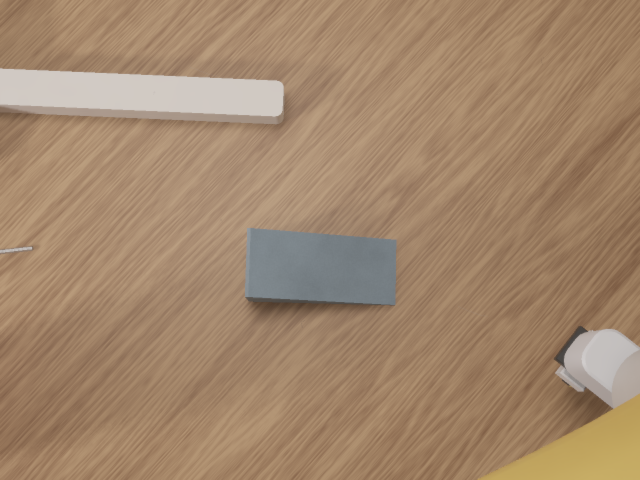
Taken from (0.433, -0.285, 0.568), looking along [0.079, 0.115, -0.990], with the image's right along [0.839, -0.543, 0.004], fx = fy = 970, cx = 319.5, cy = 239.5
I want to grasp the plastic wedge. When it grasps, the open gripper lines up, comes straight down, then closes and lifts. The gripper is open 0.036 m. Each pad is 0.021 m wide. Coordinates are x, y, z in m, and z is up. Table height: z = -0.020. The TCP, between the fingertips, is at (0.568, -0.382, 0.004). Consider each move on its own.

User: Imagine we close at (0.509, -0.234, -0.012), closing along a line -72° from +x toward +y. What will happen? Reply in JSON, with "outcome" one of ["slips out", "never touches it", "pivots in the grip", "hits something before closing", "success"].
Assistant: {"outcome": "slips out"}

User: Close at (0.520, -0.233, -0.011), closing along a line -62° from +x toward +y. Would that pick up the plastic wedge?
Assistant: No
